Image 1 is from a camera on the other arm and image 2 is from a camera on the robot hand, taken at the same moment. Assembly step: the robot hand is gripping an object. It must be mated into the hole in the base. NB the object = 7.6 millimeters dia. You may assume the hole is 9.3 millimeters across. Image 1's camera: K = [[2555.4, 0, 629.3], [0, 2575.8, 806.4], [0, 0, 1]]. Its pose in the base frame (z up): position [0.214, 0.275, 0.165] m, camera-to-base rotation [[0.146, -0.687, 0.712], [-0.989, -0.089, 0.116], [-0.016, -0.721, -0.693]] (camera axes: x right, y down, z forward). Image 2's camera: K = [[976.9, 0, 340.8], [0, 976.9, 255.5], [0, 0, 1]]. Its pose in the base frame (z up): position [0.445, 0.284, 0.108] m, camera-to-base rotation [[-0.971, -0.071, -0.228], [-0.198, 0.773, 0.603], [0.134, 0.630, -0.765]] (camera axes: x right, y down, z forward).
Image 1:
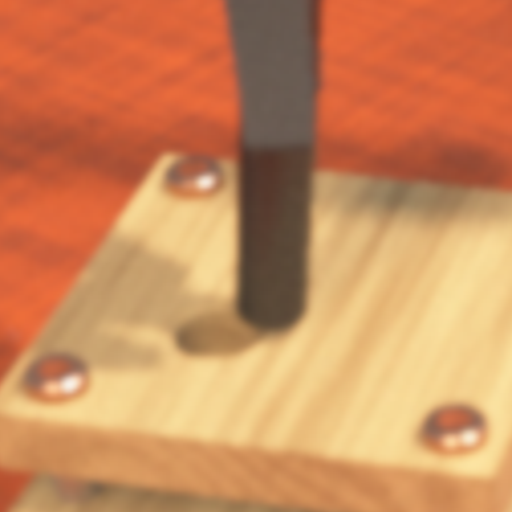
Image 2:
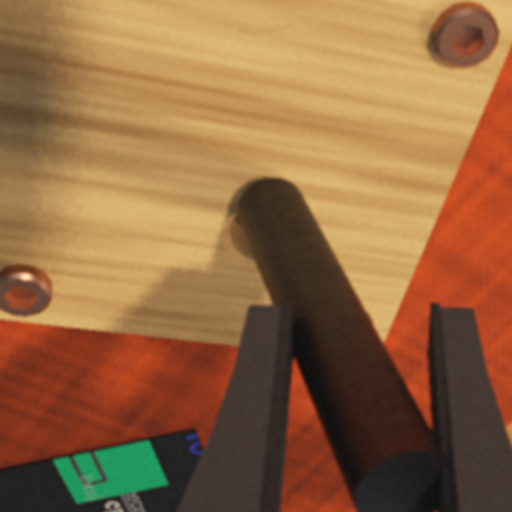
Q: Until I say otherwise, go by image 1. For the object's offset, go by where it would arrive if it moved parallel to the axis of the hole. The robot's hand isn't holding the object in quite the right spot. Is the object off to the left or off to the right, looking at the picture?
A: It's off to the right.

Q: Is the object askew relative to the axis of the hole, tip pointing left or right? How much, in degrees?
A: left, 7.1°

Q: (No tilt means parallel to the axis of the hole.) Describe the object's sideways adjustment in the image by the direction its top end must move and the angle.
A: Left, 7.1°

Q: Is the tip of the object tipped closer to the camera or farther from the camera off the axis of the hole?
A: farther

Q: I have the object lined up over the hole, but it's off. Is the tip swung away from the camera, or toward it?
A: Away from the camera.
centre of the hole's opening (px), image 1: [217, 328]
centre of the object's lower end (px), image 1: [271, 306]
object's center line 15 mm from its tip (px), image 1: [275, 187]
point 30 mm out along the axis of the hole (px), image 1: [176, 55]
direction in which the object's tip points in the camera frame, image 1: [-0.14, 0.61, 0.78]
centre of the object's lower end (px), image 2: [270, 208]
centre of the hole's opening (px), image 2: [270, 236]
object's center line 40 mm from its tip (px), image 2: [385, 449]
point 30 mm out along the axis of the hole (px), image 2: [296, 438]
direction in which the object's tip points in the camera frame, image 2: [-0.27, -0.49, 0.83]
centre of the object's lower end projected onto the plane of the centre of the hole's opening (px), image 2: [269, 195]
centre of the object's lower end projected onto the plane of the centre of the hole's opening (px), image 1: [274, 326]
